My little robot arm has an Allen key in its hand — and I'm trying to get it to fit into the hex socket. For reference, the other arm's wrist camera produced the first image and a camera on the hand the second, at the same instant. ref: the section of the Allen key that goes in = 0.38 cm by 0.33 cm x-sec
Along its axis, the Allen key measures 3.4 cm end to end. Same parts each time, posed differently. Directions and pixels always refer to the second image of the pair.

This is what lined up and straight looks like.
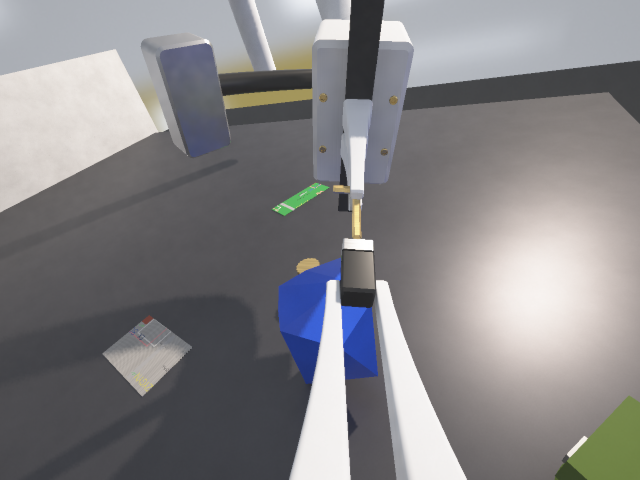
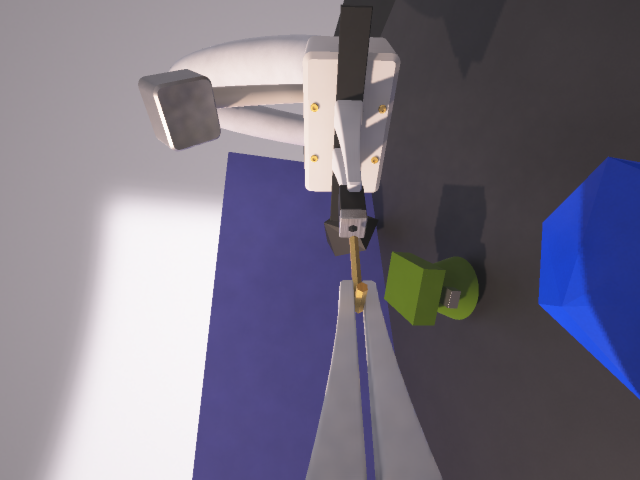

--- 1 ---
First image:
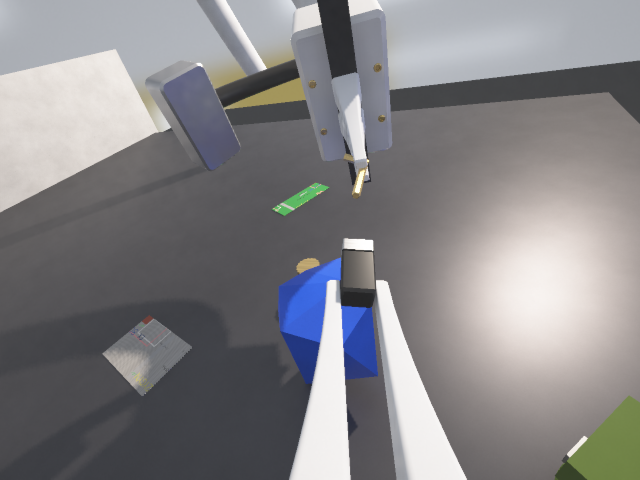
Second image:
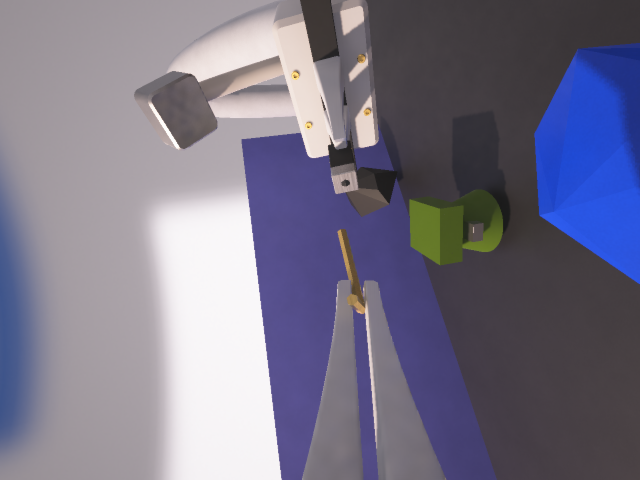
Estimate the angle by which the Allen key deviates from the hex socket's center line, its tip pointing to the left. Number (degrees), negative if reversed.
5

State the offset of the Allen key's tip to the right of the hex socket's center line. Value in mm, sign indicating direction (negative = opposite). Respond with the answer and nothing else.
-4.6

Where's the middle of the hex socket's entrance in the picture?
(345, 183)

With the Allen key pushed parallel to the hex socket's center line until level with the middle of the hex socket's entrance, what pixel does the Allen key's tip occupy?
(335, 184)

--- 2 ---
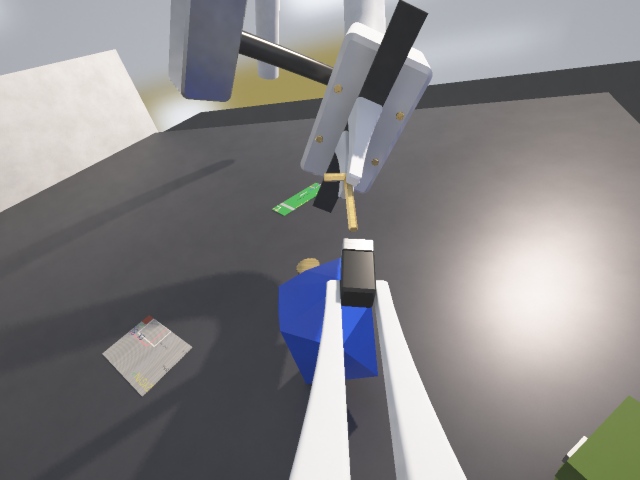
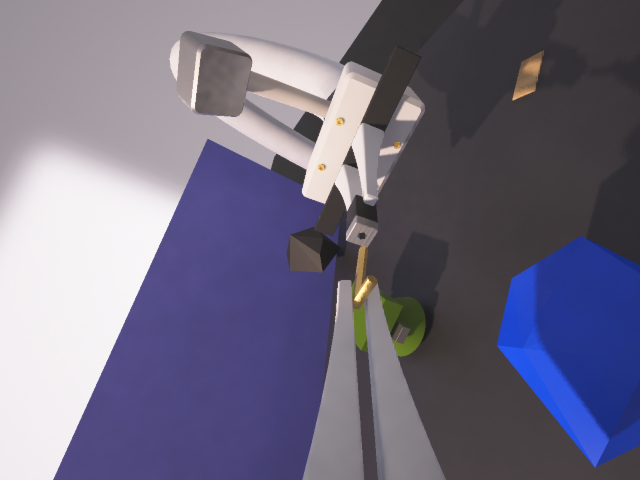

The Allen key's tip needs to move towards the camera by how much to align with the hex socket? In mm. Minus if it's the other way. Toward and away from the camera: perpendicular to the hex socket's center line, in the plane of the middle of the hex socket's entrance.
-1.3

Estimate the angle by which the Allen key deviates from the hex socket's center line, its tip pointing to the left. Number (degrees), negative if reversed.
-5

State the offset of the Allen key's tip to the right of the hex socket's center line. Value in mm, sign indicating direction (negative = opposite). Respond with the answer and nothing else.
0.5

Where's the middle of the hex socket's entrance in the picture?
(362, 236)

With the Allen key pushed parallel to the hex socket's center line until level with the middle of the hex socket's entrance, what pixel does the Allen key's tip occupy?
(363, 233)

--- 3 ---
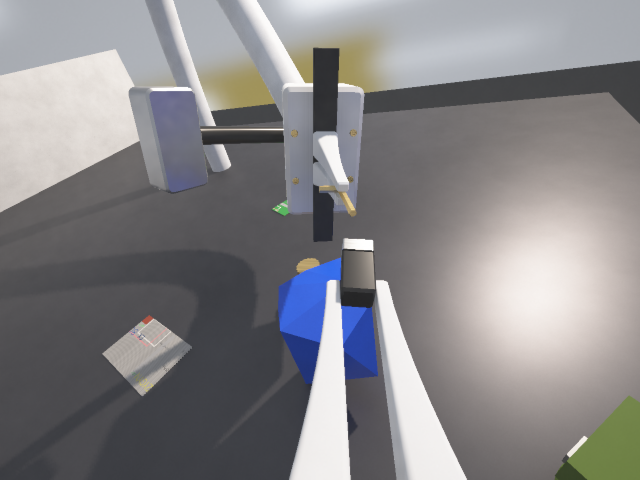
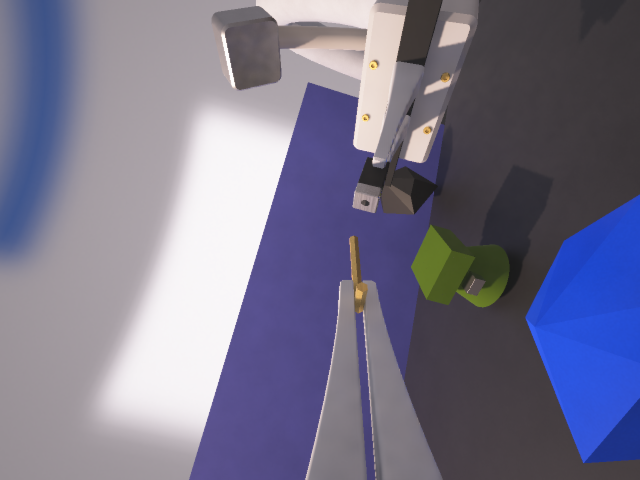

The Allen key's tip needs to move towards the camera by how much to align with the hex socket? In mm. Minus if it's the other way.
-1.5

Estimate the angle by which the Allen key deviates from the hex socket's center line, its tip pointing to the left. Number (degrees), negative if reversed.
16

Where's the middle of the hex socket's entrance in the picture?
(365, 203)

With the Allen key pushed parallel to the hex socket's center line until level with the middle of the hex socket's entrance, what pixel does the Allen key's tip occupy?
(365, 200)
